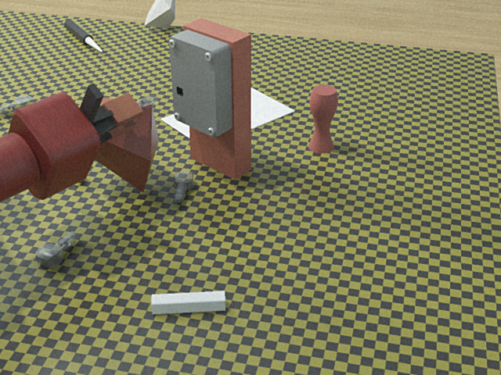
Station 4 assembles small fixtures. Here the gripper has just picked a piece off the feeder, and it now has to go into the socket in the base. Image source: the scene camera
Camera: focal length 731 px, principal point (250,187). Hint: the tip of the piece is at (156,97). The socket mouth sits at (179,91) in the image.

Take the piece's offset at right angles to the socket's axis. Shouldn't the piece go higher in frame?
No
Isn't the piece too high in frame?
Yes
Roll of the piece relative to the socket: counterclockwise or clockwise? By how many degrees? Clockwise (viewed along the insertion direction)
Unclear from this view: probably between 75 degrees clockwise and 22 degrees clockwise. A closer look or another angle would help.
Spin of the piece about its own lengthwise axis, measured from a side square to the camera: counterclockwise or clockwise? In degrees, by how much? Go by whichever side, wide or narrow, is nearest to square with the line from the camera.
Unclear from this view: probably between 8 degrees counterclockwise and 61 degrees counterclockwise. I'd look again from closer, or from another side.
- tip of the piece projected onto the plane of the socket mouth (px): (180,86)
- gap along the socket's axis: 28.6 mm
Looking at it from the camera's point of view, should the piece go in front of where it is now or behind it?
behind
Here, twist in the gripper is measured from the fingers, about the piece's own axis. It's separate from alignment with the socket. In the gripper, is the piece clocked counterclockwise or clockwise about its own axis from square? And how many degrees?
Unclear from this view: somewhere between 46 degrees clockwise and 7 degrees counterclockwise. A closer look or another angle would help.
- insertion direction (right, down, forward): [0.65, -0.43, 0.63]
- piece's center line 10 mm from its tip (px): (148,102)
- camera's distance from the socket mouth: 66.1 cm
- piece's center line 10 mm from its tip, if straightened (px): (148,102)
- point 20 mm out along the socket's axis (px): (163,99)
